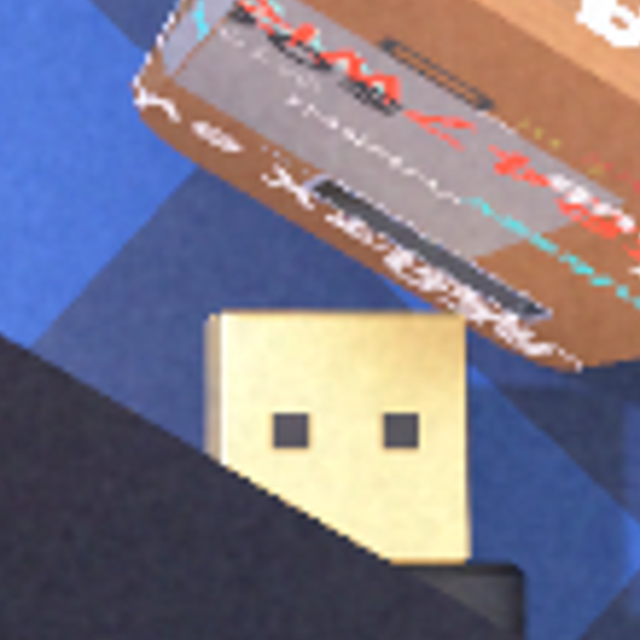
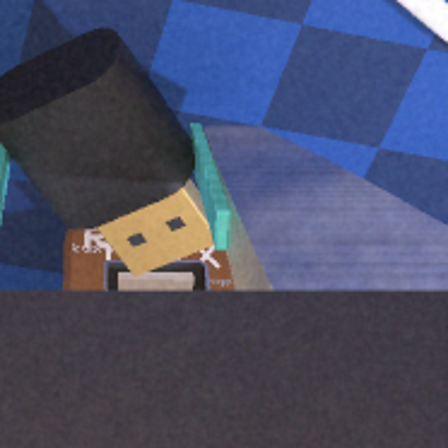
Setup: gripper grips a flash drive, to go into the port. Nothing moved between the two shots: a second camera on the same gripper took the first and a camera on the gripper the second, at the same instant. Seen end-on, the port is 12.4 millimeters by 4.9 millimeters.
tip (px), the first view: (335, 314)
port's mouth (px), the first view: (426, 250)
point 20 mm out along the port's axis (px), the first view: (224, 609)
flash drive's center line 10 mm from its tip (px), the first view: (337, 522)
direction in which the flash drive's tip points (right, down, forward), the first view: [-0.01, -1.00, 0.02]
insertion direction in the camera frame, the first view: [0.49, -0.87, 0.11]
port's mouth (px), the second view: (156, 276)
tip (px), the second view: (176, 248)
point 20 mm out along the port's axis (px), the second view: (163, 155)
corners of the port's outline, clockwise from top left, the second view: (107, 262), (203, 263), (206, 291), (107, 290)
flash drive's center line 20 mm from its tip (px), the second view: (96, 140)
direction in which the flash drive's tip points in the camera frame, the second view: [0.50, 0.70, 0.50]
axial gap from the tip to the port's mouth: 5 mm
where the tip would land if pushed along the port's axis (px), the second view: (174, 276)
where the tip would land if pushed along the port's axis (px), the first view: (386, 225)

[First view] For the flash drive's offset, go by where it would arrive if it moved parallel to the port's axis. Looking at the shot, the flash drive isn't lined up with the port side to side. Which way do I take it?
Right

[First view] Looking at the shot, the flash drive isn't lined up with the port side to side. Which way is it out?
Left

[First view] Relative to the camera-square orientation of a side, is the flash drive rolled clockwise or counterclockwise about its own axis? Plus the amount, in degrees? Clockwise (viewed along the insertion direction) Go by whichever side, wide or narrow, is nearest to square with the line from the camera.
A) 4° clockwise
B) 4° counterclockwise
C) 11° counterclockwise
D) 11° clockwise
D

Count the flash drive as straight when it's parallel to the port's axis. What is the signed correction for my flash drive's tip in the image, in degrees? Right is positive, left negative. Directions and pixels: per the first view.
30°

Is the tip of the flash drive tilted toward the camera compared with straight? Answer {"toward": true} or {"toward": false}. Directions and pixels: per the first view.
{"toward": true}

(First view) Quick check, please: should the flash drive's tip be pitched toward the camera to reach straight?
No

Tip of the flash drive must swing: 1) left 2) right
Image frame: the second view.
1

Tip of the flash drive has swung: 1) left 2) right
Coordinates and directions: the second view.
2
